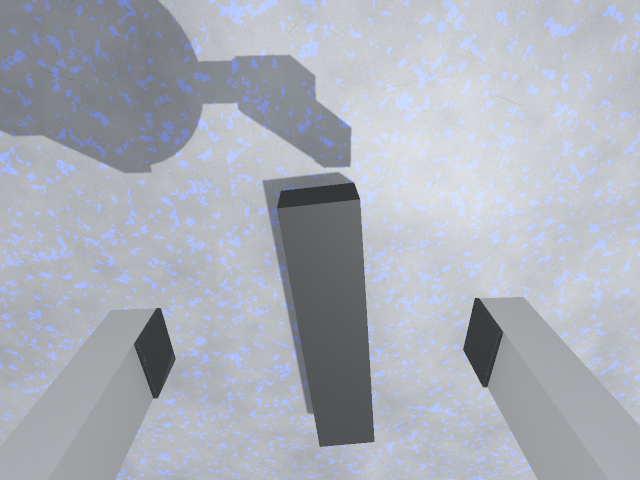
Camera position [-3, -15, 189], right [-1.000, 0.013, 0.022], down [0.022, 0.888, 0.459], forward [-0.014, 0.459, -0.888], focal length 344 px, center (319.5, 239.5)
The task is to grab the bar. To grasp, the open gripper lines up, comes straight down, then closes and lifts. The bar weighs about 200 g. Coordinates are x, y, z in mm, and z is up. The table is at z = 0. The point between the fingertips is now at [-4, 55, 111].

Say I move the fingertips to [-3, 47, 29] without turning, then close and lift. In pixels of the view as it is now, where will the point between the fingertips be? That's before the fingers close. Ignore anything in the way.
[313, 202]

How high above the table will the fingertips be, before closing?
29 mm

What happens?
The fingers miss it, and close on air.

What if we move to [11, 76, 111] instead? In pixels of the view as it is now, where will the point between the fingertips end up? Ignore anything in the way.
[275, 380]
